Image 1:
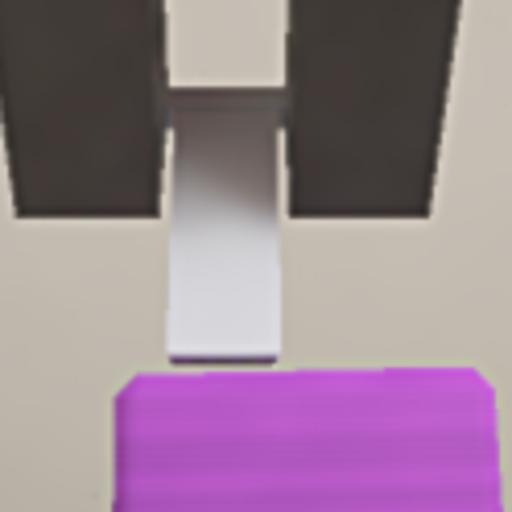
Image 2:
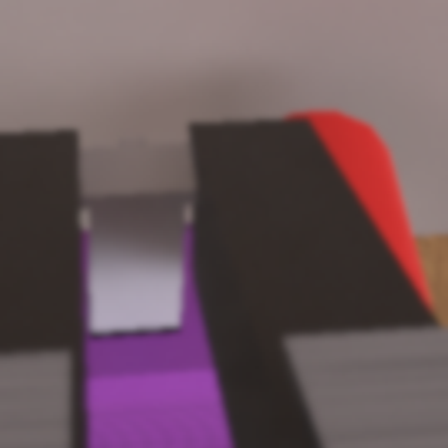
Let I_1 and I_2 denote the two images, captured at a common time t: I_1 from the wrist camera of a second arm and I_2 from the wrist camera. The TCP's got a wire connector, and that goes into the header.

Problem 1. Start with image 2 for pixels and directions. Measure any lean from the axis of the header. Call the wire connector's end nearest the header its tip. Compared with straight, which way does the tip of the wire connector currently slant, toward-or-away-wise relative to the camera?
Toward the camera
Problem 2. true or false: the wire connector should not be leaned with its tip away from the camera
false
